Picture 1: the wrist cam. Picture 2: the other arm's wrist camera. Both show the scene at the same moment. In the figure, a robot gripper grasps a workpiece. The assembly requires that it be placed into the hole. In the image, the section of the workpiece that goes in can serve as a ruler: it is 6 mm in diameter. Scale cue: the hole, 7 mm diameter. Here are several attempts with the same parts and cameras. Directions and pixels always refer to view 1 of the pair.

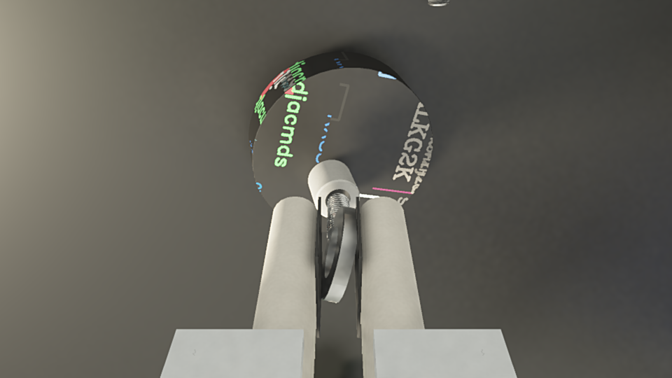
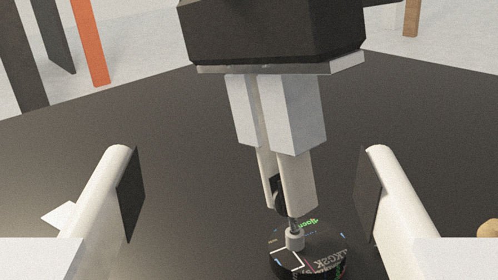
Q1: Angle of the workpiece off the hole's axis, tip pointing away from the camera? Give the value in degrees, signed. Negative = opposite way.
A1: 4

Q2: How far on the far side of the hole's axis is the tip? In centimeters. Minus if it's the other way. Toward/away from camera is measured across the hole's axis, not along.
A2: -0.02
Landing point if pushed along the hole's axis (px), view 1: (337, 199)
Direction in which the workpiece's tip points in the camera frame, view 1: [0.00, -0.51, 0.86]

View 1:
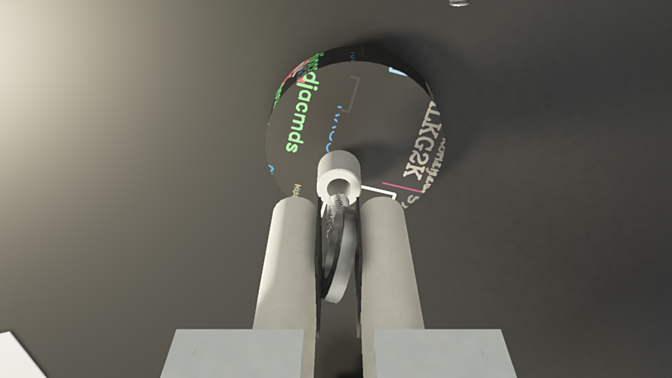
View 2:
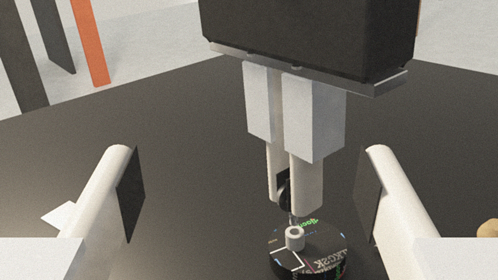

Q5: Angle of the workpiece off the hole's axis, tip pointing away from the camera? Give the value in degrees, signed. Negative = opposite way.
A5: 0

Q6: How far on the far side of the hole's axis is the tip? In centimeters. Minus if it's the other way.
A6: 0.01
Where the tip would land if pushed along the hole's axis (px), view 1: (338, 189)
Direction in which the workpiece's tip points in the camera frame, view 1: [0.00, -0.51, 0.86]
